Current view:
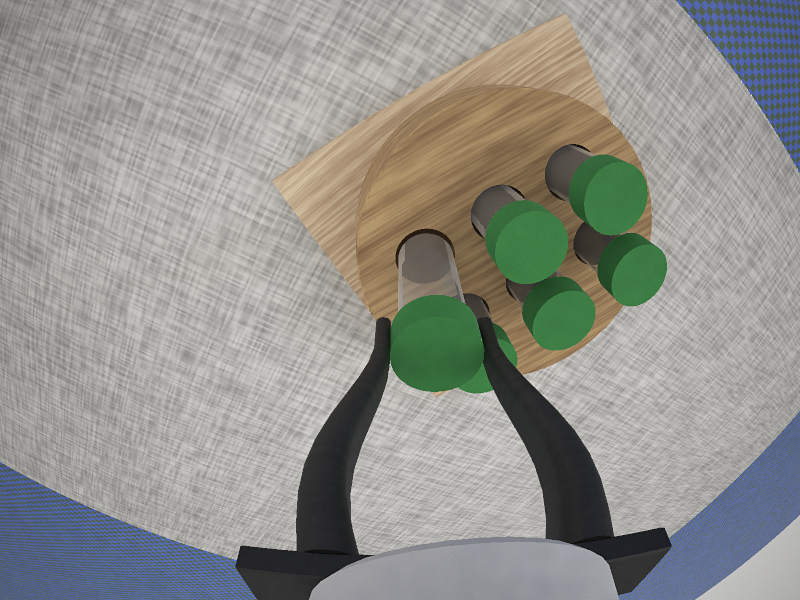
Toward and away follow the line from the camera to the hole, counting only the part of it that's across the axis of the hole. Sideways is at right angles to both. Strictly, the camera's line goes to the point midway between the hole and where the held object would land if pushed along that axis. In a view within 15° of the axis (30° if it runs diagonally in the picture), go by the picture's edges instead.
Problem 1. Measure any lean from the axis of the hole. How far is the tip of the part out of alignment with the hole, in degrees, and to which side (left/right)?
6 degrees, right
